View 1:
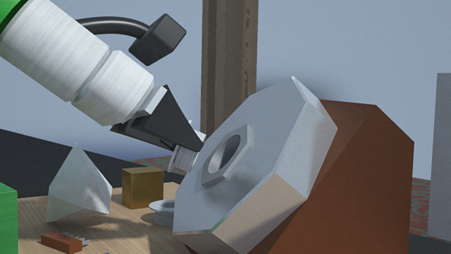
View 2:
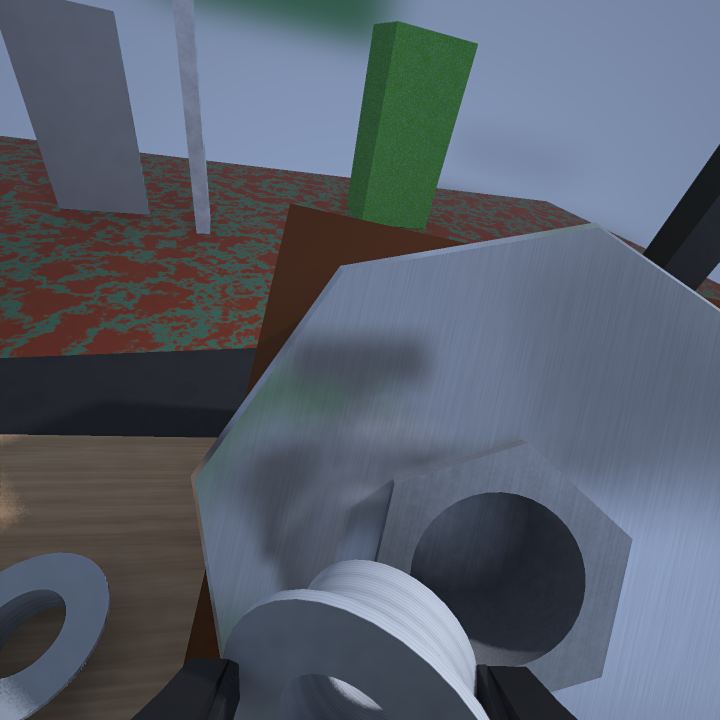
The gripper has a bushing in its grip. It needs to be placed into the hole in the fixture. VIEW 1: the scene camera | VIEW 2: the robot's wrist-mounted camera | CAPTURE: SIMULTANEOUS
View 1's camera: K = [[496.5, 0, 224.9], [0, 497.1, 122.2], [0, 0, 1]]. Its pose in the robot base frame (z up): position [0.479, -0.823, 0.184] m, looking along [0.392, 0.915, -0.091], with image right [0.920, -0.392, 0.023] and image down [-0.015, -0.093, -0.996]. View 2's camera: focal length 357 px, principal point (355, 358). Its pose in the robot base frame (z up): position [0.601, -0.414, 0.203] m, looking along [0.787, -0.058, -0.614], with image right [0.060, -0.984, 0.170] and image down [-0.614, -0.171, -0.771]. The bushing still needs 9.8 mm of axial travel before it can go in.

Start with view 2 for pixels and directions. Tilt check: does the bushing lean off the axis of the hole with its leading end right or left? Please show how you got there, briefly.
Leading end at (382, 644)
10 mm back along its center line: (363, 696)
If it were straight, that would be at (386, 692)
The difference has a component of 24.9 px left
At about 5.98 px/mm, that's 24.9 / 5.98 = 4.2 mm
Its rear end leans asin(4.2 / 10) = 25° that way, so its leading end points right
Final answer: right
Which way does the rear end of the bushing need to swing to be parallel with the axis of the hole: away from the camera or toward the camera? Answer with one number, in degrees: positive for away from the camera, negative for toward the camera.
-2
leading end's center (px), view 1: (198, 153)
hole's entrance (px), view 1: (224, 153)
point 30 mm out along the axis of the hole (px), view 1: (196, 131)
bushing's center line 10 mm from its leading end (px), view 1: (187, 149)
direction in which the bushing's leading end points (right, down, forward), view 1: [0.92, 0.40, -0.02]
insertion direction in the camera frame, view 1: [0.73, 0.61, 0.30]
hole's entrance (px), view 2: (497, 579)
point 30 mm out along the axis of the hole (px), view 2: (583, 714)
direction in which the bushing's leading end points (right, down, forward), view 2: [0.39, -0.15, 0.91]
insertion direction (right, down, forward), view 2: [0.01, 0.01, 1.00]
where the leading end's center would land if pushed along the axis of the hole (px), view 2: (379, 609)
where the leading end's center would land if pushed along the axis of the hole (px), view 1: (206, 160)
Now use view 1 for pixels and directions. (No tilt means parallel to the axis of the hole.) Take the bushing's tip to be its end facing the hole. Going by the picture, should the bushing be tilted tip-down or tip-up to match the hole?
tip-down
